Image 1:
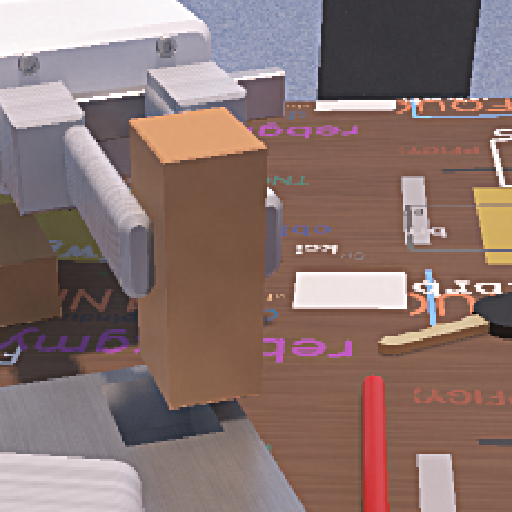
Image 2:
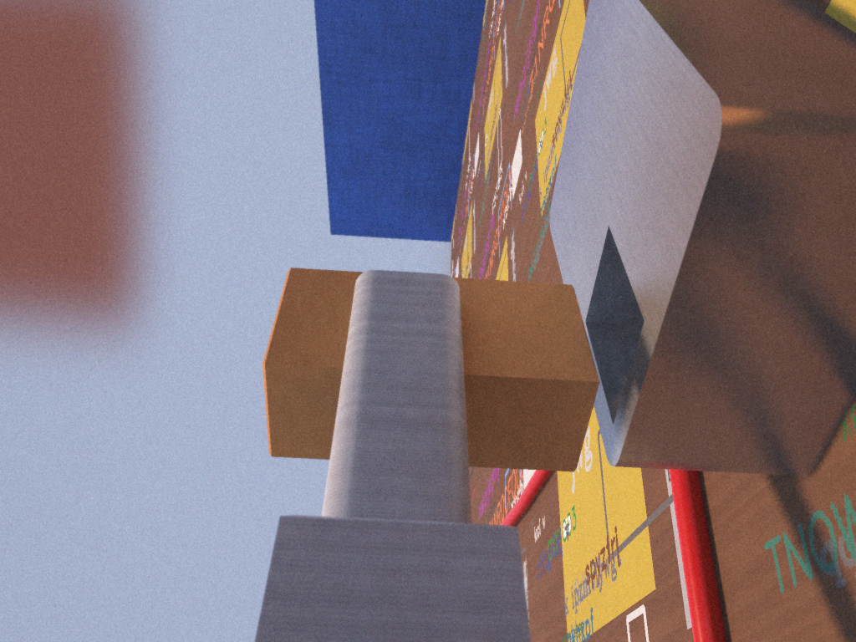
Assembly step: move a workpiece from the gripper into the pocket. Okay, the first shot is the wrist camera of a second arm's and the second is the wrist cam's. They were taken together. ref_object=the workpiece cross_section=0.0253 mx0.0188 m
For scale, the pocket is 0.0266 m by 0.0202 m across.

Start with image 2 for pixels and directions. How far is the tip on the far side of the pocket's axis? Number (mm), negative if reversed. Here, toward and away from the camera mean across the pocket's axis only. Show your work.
Image 2: tip at (575, 374), pocket at (610, 321)
Image 1: tip at (198, 374), pocket at (159, 407)
Let g be the gap along the axis, d the offset away from image 2's camera, and s the offset downward in image 2
s ≈ 9.0 mm
In image 2 it looks 5.1 mm out along the axis: 0.96 g + 0.27 d - 0.01 s = 5.1
In image 1 it looks 8.3 mm across the axis (right is positive): 0.78 d + 0.63 s = 8.3
Solving: g = 4.5 mm, d = 3.4 mm
Answer: 3.4
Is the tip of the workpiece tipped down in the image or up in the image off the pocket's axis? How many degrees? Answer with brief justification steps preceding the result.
Tip at (575, 374)
30 mm back along its center line: (393, 364)
If it were straight, that would be at (393, 364)
The difference has a component of 0.0 px down in the image
At about 6.15 px/mm, that's 0.0 / 6.15 = 0.0 mm
Its tail end leans asin(0.0 / 30) = 0° that way
Answer: 0 degrees
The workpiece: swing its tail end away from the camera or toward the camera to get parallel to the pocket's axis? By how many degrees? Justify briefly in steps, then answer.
If it were straight, the workpiece would be seen about 77° from end-on
It's seen about 77° from end-on
Its tail end leans 77 - 77 = 0°
Answer: 0 degrees
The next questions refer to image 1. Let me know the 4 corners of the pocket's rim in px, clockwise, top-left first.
(98, 385), (190, 370), (224, 430), (125, 447)
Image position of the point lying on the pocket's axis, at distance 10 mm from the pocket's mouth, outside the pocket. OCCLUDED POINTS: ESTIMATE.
(157, 363)
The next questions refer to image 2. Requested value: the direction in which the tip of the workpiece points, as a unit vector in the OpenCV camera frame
[1.00, 0.06, 0.05]
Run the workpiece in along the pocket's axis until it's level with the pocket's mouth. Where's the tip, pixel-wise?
(602, 376)
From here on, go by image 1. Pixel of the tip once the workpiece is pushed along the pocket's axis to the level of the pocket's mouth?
(198, 393)
